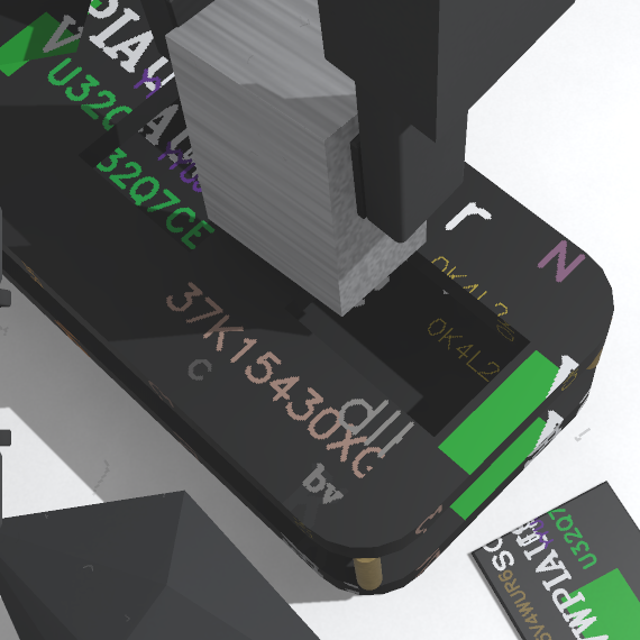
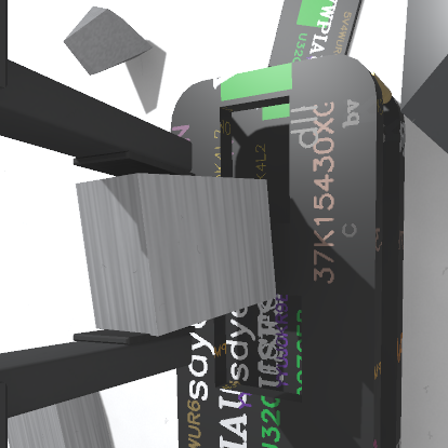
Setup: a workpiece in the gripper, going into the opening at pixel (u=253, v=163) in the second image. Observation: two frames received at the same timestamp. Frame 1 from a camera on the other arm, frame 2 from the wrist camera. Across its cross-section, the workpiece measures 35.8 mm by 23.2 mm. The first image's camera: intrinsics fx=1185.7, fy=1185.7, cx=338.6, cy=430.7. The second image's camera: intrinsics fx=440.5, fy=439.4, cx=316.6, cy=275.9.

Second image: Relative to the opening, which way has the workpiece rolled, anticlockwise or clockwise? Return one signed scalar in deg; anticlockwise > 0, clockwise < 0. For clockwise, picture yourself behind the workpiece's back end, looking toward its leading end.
2
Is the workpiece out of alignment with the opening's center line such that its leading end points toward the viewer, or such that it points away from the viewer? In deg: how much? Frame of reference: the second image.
Toward, 5°
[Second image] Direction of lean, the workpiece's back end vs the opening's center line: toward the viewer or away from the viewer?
Away
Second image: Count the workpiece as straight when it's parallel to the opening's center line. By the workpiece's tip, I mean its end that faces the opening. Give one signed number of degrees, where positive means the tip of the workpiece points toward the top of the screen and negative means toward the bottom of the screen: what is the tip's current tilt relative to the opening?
6
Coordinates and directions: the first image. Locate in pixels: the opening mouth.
(405, 324)
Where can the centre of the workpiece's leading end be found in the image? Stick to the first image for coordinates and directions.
(315, 230)
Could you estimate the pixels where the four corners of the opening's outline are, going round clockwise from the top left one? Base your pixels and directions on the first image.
(284, 308), (379, 221), (530, 341), (434, 437)
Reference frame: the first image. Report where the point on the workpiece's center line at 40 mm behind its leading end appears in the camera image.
(296, 69)
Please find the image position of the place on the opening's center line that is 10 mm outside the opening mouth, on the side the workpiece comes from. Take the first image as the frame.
(405, 298)
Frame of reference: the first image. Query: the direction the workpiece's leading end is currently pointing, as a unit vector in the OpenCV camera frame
[0.06, 0.51, 0.86]
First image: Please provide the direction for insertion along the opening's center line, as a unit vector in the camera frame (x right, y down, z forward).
[0.06, 0.39, 0.92]
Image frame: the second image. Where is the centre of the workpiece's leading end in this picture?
(242, 240)
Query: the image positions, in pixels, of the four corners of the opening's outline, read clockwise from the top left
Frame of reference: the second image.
(219, 107), (289, 95), (289, 223), (221, 225)
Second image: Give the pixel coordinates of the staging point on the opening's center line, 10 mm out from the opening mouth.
(235, 158)
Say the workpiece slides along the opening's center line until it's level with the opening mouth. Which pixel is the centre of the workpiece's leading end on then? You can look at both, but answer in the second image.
(251, 240)
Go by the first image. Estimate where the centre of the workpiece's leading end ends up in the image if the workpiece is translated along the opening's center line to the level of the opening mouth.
(317, 244)
